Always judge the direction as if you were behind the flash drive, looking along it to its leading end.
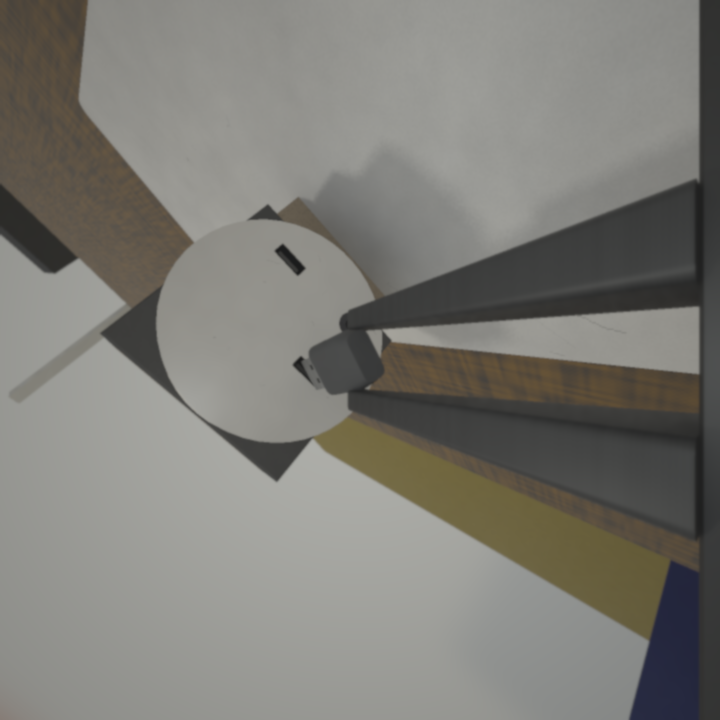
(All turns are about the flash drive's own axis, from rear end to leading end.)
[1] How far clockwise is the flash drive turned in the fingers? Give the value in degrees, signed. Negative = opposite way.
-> -25.6
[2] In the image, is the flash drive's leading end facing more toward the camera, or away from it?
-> away
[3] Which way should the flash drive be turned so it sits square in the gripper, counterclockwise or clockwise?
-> clockwise
